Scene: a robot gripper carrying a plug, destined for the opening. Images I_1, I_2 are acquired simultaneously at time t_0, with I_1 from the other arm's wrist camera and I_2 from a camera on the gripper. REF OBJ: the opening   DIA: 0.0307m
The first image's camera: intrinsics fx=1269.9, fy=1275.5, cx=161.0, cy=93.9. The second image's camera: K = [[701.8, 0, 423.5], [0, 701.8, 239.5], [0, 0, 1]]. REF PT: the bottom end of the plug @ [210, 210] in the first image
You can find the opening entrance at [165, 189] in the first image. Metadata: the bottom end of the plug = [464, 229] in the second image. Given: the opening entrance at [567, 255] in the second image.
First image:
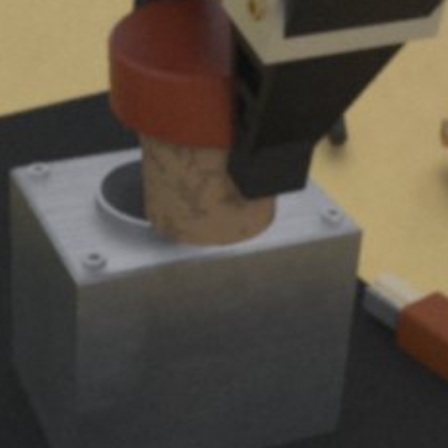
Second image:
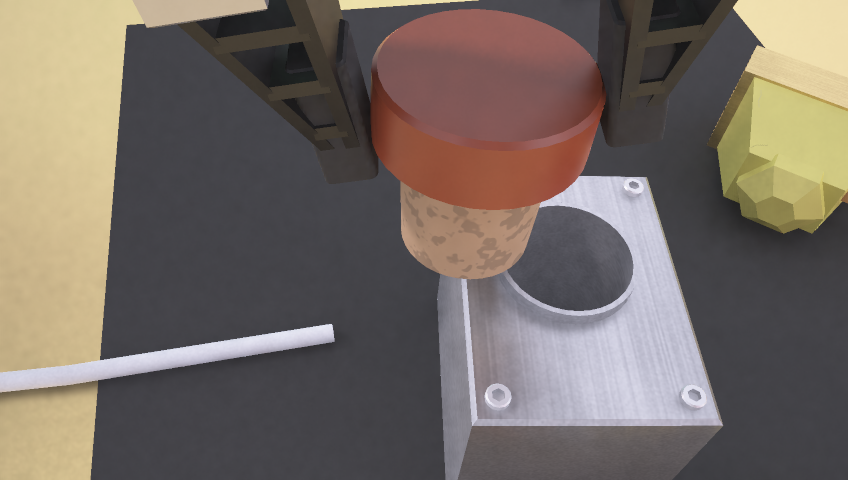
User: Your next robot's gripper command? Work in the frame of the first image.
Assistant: Tilt the plug's top 3° right, pivoting on its leading end. Move the plug 10.5 mm left and 22.7 mm to the far side. Then guide it straight in.
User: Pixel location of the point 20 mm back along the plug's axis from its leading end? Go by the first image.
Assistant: [210, 128]
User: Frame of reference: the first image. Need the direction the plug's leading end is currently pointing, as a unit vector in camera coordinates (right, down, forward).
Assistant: [0.02, 0.89, 0.45]
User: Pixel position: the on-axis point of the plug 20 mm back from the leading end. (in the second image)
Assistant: [475, 161]
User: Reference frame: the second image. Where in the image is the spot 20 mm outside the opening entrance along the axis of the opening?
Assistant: [588, 197]
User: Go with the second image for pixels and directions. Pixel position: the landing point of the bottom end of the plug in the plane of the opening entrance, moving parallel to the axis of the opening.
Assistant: [460, 253]
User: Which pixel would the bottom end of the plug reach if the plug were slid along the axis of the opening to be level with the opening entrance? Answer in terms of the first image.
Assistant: [208, 244]
